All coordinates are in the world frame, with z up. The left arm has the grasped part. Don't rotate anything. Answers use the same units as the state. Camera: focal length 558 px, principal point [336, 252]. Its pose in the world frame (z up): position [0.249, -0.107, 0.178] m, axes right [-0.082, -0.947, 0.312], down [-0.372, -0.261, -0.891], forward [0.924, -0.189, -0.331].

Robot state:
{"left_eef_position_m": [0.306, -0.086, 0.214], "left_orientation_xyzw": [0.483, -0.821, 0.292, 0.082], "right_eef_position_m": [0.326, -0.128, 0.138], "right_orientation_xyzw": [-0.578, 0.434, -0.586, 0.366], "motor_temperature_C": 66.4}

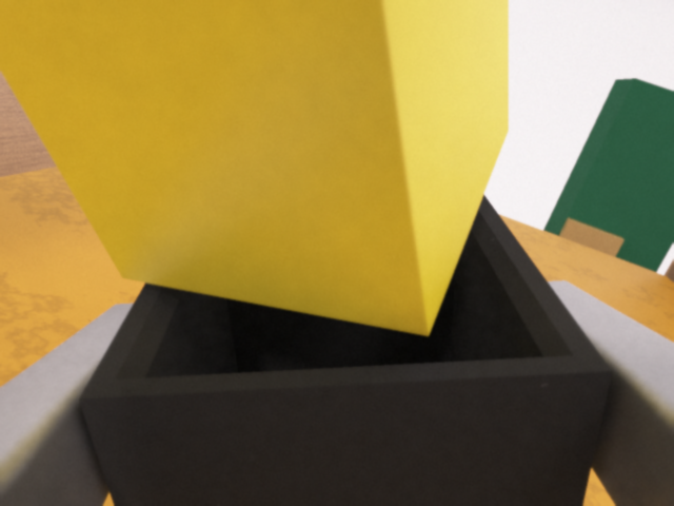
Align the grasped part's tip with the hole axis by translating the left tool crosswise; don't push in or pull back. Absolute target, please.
[0.303, -0.087, 0.214]

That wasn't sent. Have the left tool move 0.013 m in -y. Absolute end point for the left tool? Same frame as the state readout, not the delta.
[0.306, -0.099, 0.214]
